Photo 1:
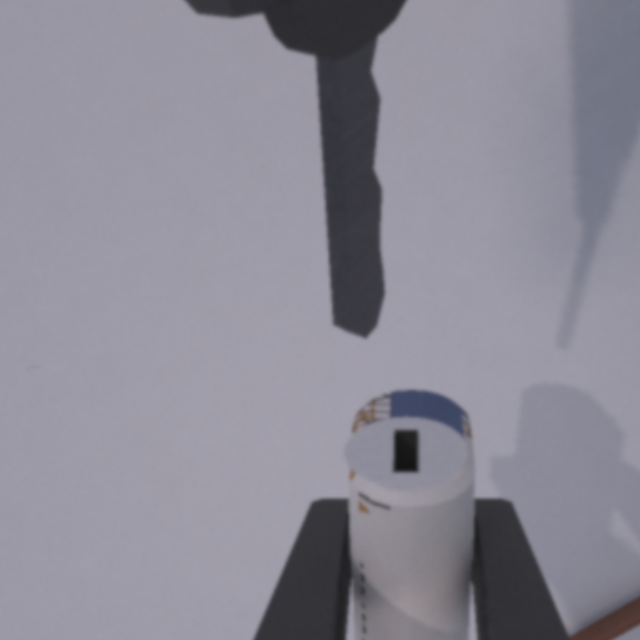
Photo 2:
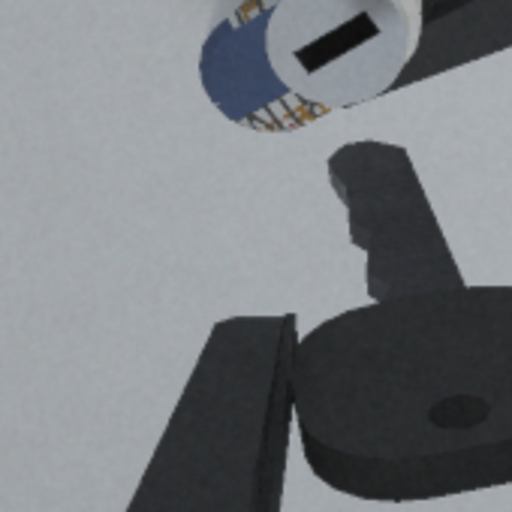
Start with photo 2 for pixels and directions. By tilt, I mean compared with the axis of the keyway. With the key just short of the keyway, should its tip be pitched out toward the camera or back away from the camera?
Out toward the camera
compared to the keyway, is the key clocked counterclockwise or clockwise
clockwise
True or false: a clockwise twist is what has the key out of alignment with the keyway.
True
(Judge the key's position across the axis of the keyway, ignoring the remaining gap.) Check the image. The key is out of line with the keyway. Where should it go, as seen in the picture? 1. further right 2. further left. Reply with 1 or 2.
2
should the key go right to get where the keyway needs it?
no
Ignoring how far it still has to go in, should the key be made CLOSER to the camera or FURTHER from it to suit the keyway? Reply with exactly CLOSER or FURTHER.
CLOSER
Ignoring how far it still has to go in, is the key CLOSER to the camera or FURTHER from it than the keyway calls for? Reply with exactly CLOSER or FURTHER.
FURTHER
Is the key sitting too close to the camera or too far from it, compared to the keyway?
Too far
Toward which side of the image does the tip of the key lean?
Left
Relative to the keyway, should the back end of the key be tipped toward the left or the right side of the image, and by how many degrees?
Toward the left side, 10 degrees
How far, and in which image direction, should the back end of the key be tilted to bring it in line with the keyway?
10° to the left
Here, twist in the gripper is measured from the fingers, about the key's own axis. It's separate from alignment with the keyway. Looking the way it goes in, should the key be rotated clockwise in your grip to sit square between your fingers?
Yes
